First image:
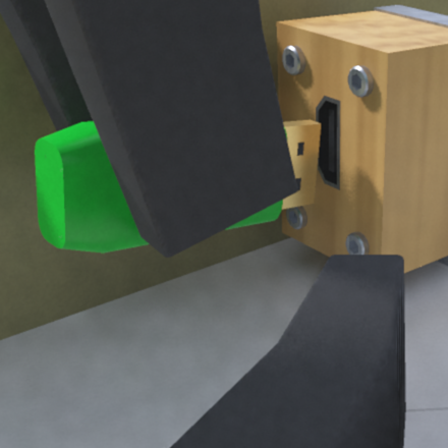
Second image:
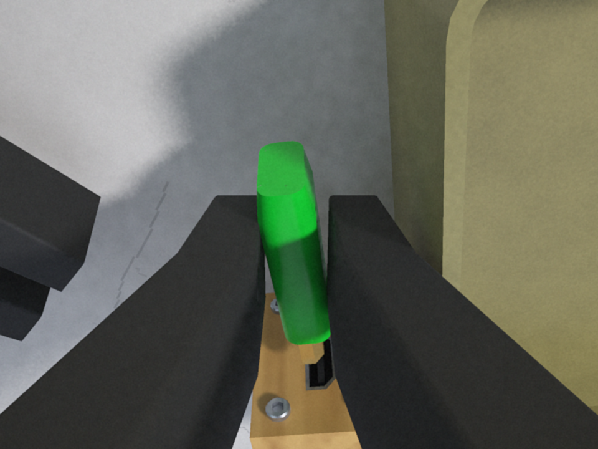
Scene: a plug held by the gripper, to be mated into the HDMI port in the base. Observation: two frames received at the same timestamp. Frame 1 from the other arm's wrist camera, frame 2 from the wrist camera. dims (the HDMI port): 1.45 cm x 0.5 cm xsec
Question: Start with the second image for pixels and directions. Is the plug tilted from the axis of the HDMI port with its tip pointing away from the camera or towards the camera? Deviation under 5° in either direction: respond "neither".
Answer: Away
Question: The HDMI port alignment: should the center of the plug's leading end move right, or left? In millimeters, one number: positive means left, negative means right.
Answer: -1
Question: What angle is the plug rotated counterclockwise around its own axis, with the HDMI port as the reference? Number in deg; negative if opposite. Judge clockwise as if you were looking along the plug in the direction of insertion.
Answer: 0
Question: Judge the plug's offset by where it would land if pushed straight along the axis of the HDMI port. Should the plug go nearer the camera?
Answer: Yes
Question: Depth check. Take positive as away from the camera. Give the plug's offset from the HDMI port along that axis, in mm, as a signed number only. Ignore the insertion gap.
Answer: +2
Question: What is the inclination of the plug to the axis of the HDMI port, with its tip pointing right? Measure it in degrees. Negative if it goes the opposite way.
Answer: 2
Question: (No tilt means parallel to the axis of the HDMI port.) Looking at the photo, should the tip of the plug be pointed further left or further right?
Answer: It should be pointed further left.
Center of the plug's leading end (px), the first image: x=309, y=160
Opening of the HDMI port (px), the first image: x=327, y=141
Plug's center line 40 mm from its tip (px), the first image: x=88, y=189
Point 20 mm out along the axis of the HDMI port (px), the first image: x=231, y=164
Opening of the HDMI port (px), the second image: x=320, y=358
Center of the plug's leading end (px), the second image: x=312, y=336
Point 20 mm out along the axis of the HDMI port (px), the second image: x=312, y=291
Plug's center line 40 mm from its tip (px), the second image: x=285, y=193
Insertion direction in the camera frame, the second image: [0.10, 0.81, 0.58]
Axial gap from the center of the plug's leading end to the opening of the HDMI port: 5 mm
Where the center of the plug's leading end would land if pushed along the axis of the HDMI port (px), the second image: x=314, y=351
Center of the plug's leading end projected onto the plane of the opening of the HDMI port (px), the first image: x=332, y=154
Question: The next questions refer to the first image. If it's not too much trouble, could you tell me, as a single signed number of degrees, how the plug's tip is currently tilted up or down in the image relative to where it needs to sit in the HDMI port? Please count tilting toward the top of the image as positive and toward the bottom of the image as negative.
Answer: -5°
